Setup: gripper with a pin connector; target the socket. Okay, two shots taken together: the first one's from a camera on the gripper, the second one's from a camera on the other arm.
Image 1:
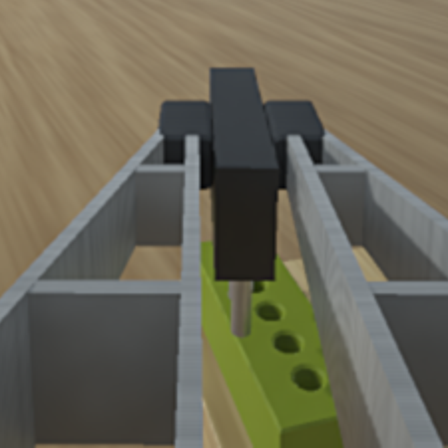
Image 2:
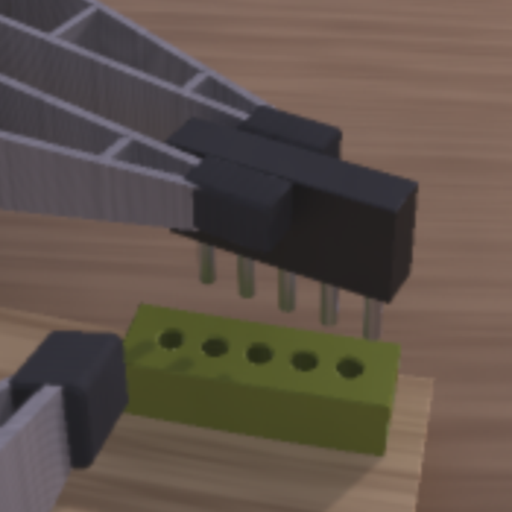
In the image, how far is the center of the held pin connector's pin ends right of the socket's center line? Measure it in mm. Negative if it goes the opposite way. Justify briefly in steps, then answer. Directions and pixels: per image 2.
Leading end at [287, 306], socket at [258, 353]
Gap along the axis ≈ 7.2 mm
Pushed straight in, it lands at [286, 336]
Its miss has a component of 27.6 px right
Scale that way ≈ 5.68 px/mm
Offset = 27.6 / 5.68 = 4.9 mm
Answer: +4.9

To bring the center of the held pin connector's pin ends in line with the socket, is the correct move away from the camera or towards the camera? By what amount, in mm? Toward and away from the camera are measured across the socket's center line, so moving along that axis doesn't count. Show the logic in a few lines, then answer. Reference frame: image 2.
Image 2: leading end at [287, 306], socket at [258, 353]
Image 1: leading end at [235, 266], socket at [269, 310]
Let g be the gap along the axis, d the offset away from image 2's camera, and s the offset to the right in image 2
s ≈ 4.9 mm
In image 2 it looks 8.2 mm out along the axis: 0.72 g + 0.69 d - 0.01 s = 8.2
In image 1 it looks 6.7 mm out along the axis: 0.8 g - 0.33 d + 0.5 s = 6.7
Solving: g = 7.2 mm, d = 4.5 mm
Answer: Towards, 4.5 mm

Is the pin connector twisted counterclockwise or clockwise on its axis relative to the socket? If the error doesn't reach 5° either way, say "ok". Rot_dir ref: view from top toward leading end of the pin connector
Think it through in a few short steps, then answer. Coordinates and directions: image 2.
Across its leading end, its midline runs from [200, 276] to [379, 337]
Matched to the socket, that would run from [190, 292] to [387, 319]
So it's rolled about 16° clockwise
Answer: Clockwise

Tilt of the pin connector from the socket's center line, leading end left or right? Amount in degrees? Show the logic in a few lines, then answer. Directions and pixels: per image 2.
Leading end at [287, 306]
30 mm back along its center line: [287, 163]
If it were straight, that would be at [292, 163]
The difference has a component of 4.4 px left
At about 6.31 px/mm, that's 4.4 / 6.31 = 0.7 mm
Its top leans asin(0.7 / 30) = 1° that way, so its leading end points right
Answer: Right, 1°
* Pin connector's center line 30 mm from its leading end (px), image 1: [238, 110]
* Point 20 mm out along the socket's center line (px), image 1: [271, 208]
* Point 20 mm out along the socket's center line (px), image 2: [259, 264]
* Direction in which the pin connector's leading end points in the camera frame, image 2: [-0.07, 0.85, 0.53]
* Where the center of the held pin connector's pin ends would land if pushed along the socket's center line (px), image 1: [234, 302]
